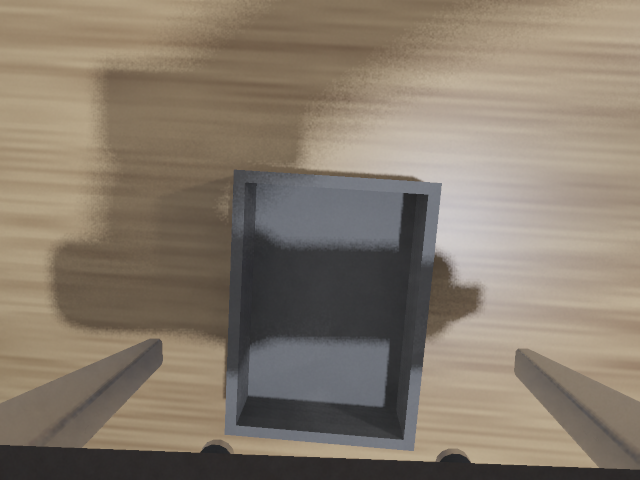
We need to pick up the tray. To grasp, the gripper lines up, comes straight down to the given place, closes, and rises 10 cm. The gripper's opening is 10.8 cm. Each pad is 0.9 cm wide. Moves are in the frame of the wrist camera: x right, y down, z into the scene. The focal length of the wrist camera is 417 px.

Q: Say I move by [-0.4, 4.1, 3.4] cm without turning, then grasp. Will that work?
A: No
